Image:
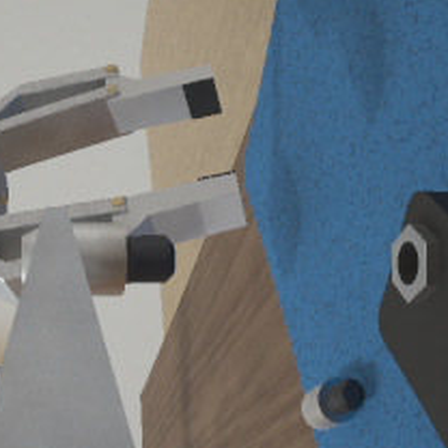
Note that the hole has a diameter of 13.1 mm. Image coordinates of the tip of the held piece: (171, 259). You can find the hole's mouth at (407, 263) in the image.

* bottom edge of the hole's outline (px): (407, 285)
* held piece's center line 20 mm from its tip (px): (98, 259)
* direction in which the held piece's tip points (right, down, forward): [1.00, -0.01, 0.06]
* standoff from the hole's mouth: 73 mm
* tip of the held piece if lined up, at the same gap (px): (171, 264)
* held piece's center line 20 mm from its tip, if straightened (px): (98, 259)
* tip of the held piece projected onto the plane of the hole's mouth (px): (408, 258)
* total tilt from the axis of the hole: 4°
